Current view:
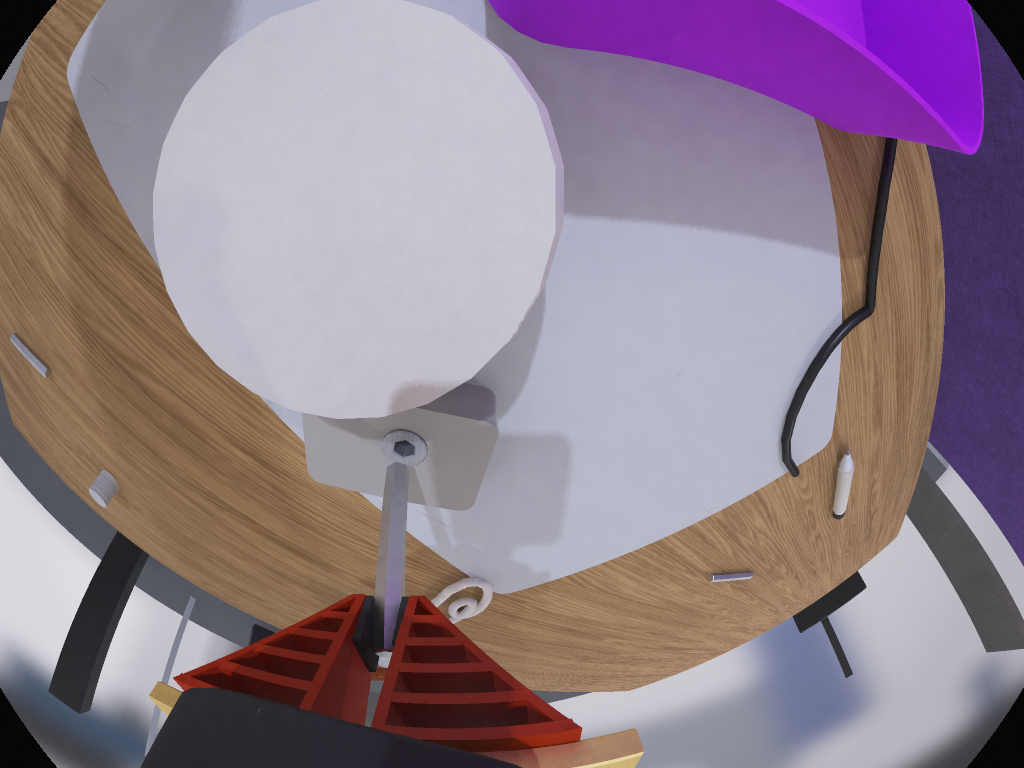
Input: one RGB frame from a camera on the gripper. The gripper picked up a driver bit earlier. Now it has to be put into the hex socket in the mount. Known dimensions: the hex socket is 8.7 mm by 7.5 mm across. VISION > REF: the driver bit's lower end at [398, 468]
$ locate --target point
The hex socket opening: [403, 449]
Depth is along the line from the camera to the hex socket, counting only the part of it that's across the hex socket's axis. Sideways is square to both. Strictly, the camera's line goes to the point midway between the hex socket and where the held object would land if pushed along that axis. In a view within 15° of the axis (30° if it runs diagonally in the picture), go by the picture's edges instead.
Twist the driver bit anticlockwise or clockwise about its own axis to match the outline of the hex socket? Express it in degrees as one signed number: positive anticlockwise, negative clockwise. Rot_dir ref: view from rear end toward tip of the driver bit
-18

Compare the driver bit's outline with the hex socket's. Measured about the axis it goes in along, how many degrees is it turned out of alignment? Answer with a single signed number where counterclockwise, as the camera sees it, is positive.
+18 degrees

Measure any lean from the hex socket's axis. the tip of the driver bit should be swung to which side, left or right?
right

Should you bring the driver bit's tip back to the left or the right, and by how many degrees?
The right, 5°

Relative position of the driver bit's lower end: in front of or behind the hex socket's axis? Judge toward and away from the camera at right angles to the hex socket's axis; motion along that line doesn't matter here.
behind

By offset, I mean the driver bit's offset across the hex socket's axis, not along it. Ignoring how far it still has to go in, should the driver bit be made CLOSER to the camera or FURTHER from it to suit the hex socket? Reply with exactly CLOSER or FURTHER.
CLOSER

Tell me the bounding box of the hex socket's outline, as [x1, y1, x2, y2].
[393, 441, 414, 457]

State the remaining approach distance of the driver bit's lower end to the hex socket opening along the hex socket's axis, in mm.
7 mm

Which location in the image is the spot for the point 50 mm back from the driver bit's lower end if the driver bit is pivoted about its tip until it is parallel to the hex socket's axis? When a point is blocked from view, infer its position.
[373, 598]

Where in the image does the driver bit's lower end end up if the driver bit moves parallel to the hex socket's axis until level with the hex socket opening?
[401, 456]
